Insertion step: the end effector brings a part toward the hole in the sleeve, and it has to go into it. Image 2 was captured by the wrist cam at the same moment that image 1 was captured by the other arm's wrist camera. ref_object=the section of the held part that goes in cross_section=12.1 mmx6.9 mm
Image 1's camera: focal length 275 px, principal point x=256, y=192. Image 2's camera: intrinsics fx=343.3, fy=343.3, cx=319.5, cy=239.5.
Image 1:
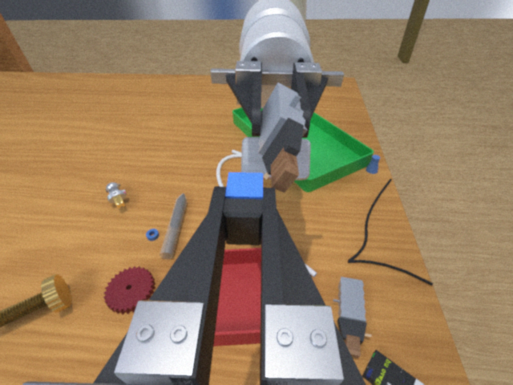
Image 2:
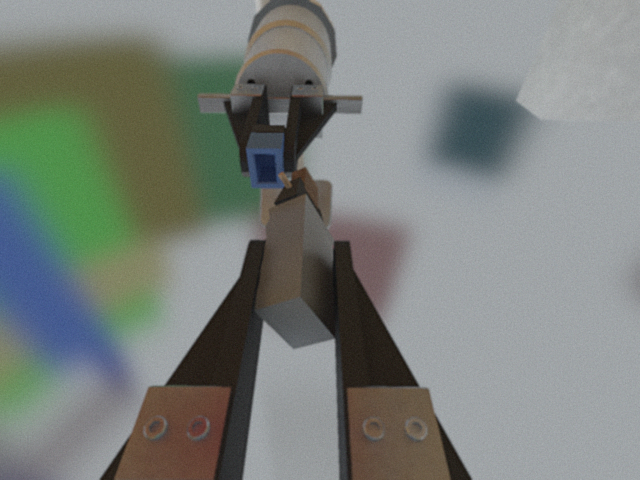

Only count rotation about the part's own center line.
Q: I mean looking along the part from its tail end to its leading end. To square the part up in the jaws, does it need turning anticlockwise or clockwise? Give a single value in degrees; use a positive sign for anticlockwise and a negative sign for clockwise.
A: -26

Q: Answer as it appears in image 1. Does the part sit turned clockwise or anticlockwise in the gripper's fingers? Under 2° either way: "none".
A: clockwise

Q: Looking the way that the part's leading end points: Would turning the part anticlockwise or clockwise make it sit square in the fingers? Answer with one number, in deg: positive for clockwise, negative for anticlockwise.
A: +26

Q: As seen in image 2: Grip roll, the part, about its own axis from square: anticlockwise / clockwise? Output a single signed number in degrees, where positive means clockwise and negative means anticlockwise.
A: -26
